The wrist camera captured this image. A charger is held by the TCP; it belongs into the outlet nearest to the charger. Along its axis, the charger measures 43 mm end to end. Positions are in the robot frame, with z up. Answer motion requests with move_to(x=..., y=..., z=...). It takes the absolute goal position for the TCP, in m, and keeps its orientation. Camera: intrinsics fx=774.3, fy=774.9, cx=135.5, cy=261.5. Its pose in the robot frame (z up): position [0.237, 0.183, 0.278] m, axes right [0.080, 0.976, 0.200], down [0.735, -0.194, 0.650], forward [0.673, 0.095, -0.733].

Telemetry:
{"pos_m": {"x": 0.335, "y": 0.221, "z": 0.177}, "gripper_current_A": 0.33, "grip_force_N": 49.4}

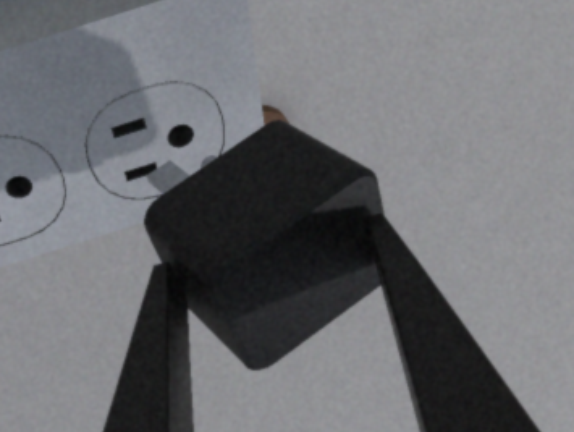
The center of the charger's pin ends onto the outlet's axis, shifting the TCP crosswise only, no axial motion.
move_to(x=0.335, y=0.218, z=0.177)
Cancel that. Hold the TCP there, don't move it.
move_to(x=0.335, y=0.221, z=0.177)
